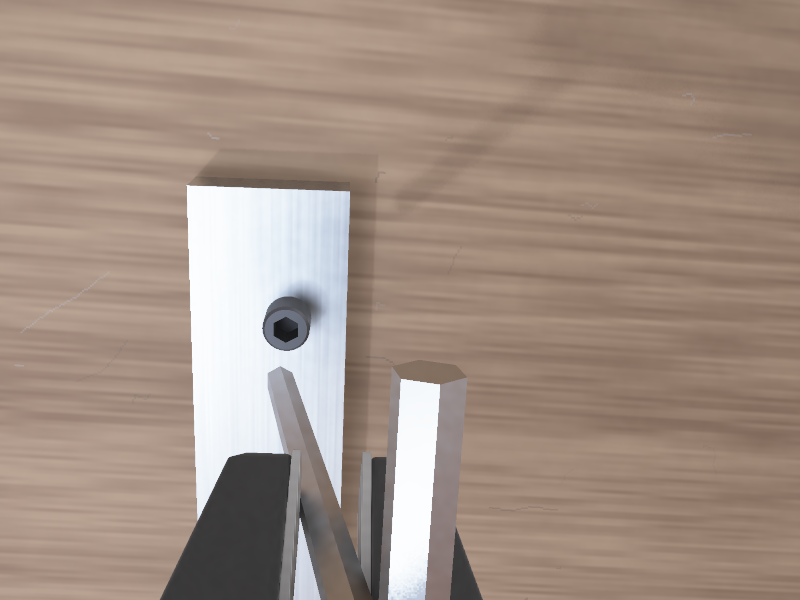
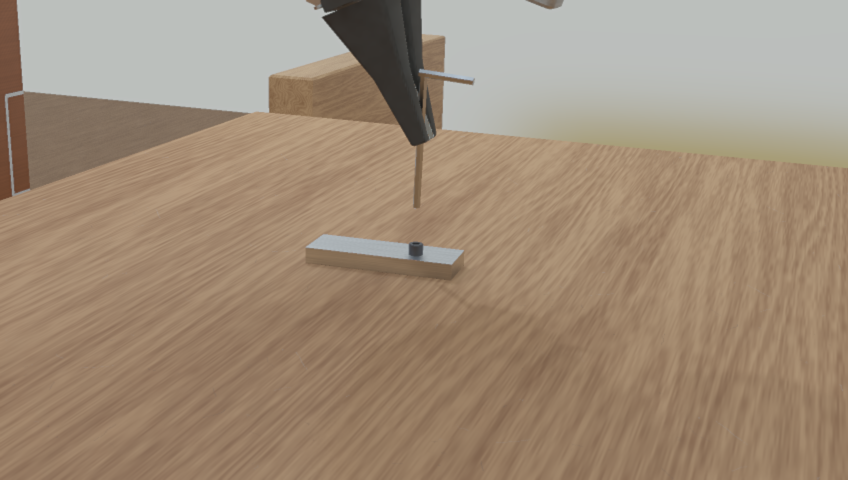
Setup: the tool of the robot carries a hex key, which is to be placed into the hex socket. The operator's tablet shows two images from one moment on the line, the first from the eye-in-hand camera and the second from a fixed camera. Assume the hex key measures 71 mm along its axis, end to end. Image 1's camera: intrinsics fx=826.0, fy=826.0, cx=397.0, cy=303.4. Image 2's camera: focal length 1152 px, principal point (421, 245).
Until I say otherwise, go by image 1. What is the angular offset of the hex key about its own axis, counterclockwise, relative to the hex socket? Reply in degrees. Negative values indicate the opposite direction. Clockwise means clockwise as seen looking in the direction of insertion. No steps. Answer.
-1.1
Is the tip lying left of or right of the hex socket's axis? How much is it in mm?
1 mm right
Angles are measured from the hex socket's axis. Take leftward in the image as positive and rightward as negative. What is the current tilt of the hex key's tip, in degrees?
9.2°
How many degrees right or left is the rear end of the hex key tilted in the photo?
9.2° right.
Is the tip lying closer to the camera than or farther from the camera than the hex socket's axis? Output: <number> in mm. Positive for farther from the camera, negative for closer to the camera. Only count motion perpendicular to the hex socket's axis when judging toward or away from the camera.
0
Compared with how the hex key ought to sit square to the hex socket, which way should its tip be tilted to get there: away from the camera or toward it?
Toward it
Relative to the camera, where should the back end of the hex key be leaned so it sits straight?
Away from the camera
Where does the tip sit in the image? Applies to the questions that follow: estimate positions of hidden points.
(279, 379)
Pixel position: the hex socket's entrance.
(285, 329)
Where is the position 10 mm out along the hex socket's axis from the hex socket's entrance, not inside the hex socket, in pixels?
(280, 353)
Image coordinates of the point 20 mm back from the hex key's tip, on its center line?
(297, 437)
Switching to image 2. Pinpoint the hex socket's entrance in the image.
(416, 243)
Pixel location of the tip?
(416, 207)
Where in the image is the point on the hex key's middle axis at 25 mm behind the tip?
(418, 160)
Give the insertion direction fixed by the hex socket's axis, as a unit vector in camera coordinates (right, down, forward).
[-0.03, 0.96, 0.29]
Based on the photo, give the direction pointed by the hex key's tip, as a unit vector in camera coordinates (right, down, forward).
[-0.05, 0.88, 0.47]
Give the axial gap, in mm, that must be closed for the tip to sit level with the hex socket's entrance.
19 mm
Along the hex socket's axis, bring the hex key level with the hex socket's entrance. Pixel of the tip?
(415, 243)
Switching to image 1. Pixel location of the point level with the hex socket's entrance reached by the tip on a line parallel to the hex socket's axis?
(289, 331)
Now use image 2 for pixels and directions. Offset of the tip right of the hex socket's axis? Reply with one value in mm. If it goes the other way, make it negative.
0
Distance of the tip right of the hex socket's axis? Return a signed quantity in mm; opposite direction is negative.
0
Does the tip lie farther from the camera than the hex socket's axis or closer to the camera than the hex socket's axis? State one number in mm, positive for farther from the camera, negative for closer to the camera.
0
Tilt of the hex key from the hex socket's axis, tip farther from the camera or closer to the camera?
Farther
